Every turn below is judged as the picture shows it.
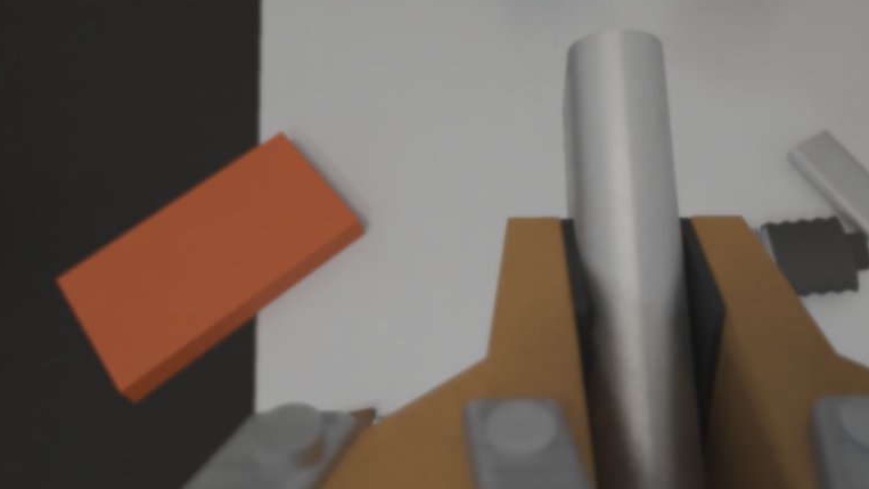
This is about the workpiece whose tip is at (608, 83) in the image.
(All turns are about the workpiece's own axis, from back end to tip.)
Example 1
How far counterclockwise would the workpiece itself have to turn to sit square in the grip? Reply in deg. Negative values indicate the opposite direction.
-2
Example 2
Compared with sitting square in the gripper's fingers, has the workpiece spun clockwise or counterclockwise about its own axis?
counterclockwise
